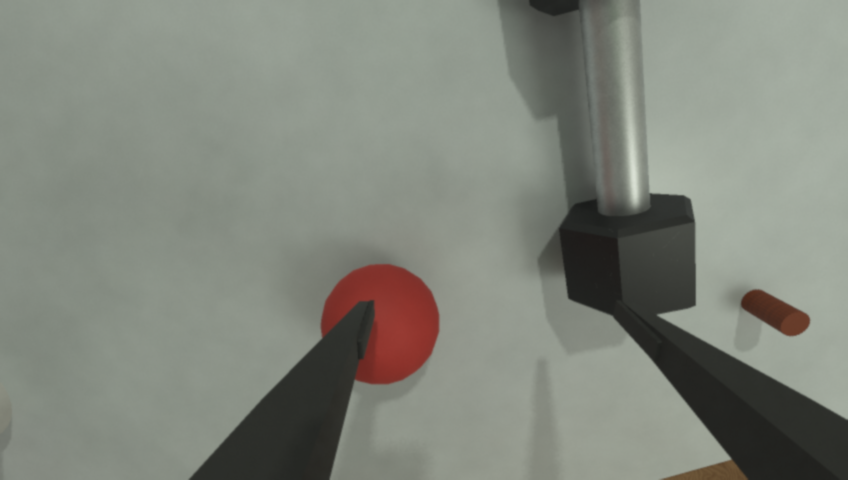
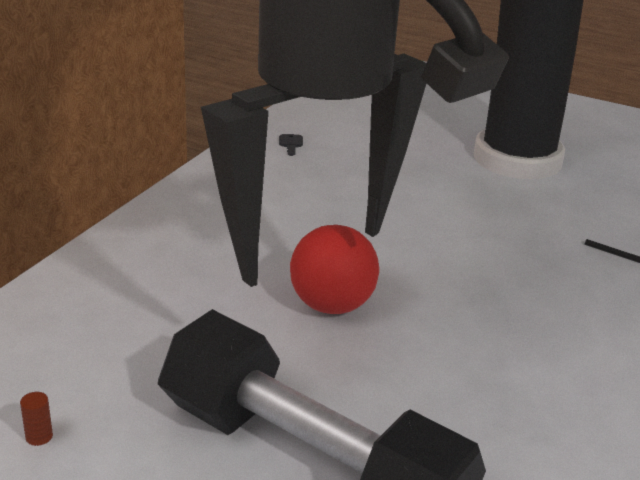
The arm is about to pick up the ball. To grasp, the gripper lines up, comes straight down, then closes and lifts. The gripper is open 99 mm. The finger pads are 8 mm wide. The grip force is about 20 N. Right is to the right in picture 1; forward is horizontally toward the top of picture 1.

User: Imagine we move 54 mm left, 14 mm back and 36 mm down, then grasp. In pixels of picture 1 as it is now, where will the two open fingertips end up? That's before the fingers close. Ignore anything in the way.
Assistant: (281, 297) and (471, 298)

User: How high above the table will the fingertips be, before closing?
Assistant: 46 mm

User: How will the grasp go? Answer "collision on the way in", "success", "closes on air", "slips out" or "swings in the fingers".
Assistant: slips out

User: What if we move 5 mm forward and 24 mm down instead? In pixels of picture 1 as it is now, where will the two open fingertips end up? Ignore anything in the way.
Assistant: (381, 273) and (591, 273)

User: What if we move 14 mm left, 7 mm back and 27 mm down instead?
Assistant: (353, 294) and (555, 294)

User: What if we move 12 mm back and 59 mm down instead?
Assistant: (389, 276) and (562, 277)
